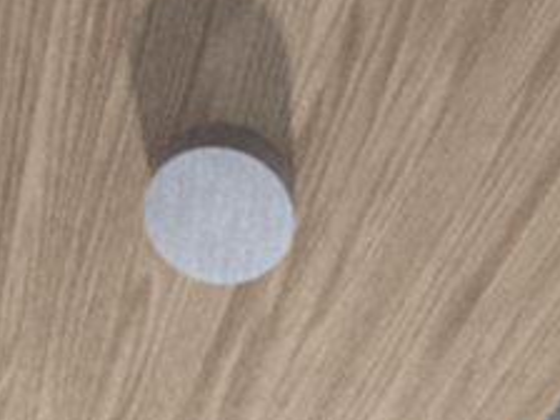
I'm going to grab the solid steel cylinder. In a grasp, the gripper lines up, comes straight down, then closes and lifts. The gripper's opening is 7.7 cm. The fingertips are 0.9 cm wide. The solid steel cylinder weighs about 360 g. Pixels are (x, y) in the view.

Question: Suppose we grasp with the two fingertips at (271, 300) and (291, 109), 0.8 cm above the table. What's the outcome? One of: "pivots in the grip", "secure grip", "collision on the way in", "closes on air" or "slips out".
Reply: slips out
